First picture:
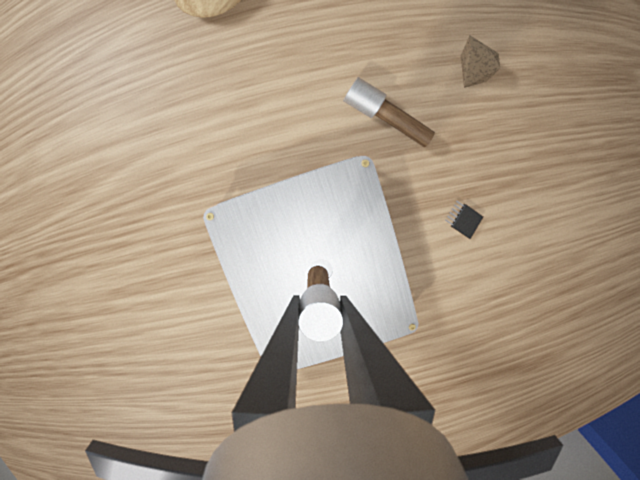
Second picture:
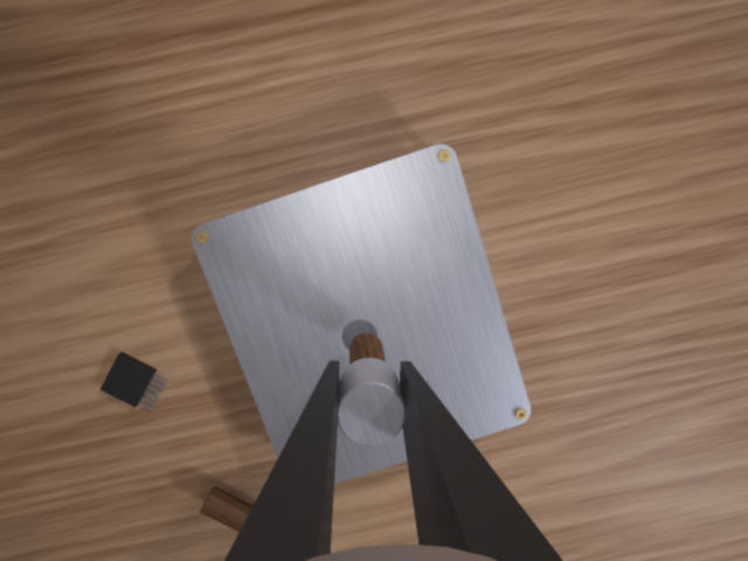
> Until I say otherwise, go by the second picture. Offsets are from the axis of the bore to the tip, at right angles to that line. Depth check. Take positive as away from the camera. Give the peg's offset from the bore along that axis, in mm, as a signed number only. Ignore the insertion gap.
+1.1

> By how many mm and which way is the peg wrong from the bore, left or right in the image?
2.6 mm right

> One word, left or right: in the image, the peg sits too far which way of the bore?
right

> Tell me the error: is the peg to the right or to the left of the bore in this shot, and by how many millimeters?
To the right, 2.6 millimeters
